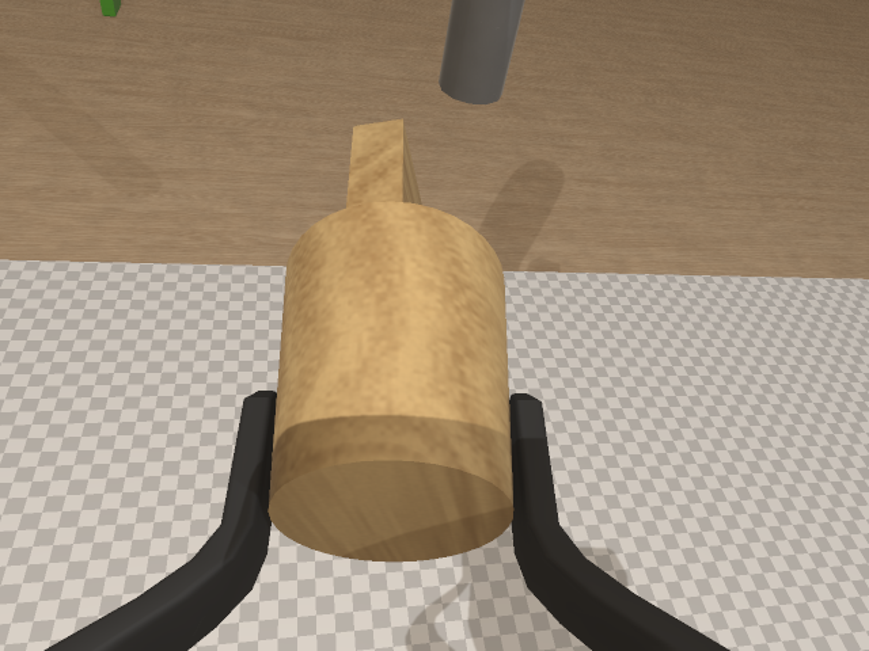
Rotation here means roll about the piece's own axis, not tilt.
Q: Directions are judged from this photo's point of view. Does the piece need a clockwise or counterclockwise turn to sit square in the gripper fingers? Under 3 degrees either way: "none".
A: clockwise
